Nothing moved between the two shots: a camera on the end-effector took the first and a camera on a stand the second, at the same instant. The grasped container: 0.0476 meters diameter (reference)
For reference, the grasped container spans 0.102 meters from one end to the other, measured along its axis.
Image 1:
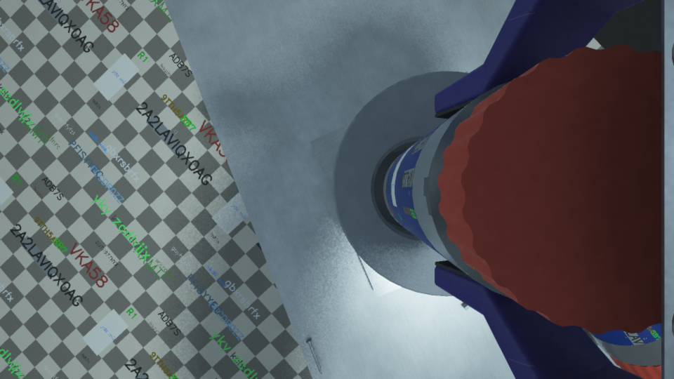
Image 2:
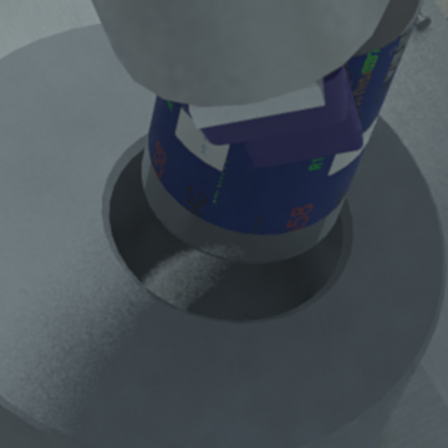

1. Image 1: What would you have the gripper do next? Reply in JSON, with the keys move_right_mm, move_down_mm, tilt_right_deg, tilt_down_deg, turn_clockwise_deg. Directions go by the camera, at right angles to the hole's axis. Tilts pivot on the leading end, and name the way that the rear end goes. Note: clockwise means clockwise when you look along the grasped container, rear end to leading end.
{"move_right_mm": 1.0, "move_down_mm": -0.6, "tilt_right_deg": 0, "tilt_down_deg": 0, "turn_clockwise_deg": 0}
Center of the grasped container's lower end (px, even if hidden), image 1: [427, 189]
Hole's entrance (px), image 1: [423, 188]
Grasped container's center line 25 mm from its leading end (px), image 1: [442, 189]
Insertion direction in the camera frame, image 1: [0.05, 0.00, 1.00]
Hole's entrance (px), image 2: [227, 216]
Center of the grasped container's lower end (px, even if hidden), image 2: [240, 184]
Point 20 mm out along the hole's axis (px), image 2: [242, 166]
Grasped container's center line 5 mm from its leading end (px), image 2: [244, 171]
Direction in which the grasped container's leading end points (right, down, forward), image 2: [-0.06, 0.54, 0.84]
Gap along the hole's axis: 12.1 mm
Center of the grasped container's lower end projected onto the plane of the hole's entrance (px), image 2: [231, 214]
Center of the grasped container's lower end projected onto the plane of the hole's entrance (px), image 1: [421, 189]
